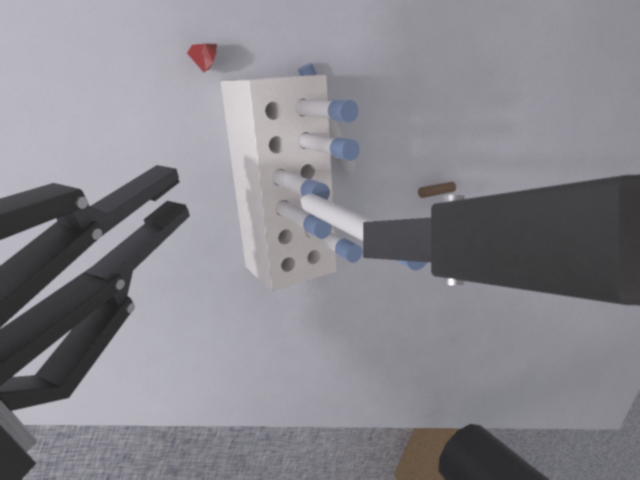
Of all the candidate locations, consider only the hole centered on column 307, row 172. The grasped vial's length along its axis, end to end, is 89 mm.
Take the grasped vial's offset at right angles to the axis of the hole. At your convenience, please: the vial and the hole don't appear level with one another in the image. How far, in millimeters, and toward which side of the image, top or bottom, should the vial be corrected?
Toward the top, 15 mm
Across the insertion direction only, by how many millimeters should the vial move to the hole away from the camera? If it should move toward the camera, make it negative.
+25 mm
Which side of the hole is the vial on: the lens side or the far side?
the lens side
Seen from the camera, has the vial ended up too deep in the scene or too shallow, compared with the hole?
Too shallow
